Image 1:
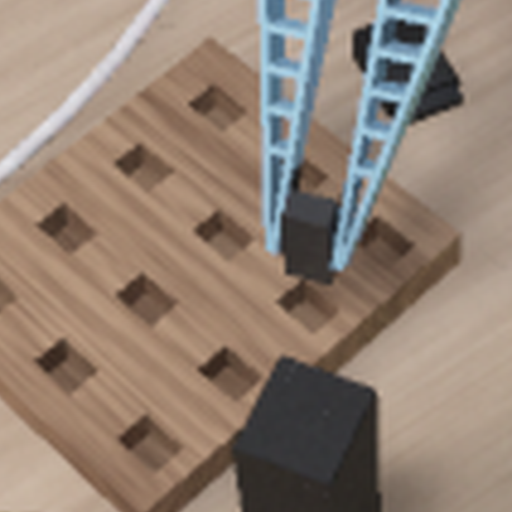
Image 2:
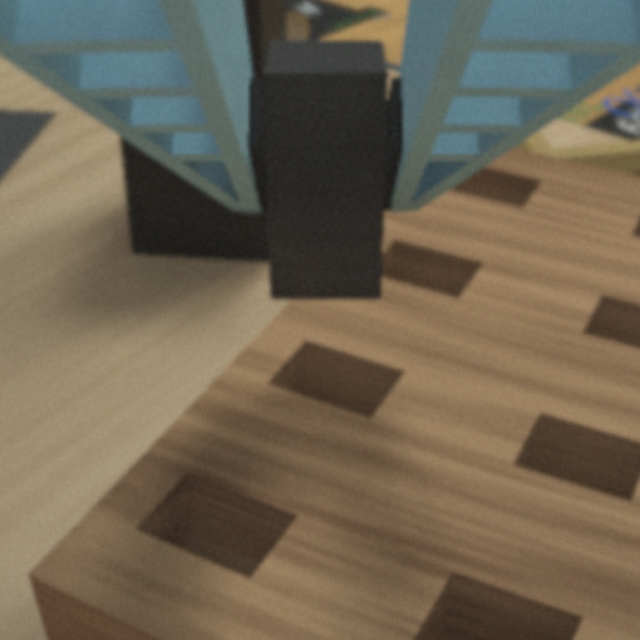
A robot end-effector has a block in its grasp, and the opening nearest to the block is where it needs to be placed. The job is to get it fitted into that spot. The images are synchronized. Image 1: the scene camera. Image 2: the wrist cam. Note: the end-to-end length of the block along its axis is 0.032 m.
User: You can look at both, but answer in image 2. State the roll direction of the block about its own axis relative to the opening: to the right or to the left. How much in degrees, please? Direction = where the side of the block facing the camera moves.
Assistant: right, 28°
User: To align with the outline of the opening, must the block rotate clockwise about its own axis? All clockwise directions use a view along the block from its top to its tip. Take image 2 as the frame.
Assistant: yes
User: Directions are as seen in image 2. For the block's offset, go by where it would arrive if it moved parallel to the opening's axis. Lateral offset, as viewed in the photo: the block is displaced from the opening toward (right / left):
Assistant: Left
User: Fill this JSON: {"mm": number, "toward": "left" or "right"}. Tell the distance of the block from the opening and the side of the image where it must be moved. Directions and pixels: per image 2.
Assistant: {"mm": 1.6, "toward": "right"}
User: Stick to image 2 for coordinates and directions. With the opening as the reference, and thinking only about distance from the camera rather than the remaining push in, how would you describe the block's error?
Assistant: Closer to the camera than the target
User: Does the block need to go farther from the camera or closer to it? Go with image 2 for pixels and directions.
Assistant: Farther from the camera, by 2.5 mm.
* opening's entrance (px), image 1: x=308, y=306
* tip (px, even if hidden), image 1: x=313, y=268
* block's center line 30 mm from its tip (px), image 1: x=309, y=211
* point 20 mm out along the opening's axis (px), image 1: x=305, y=270
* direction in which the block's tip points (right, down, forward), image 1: [0.06, 0.59, 0.81]
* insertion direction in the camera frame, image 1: [0.06, 0.59, 0.81]
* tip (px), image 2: x=325, y=280
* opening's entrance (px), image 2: x=336, y=377
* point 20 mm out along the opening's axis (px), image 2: x=337, y=260
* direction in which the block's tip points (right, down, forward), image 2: [0.00, 0.86, 0.52]
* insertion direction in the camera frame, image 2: [0.00, 0.86, 0.52]
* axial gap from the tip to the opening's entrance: 18.5 mm
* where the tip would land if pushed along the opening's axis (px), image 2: x=325, y=388
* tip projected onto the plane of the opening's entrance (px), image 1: x=315, y=301
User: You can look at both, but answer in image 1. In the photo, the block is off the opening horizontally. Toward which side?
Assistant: The right side
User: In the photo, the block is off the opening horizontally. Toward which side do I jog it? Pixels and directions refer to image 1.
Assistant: The left side
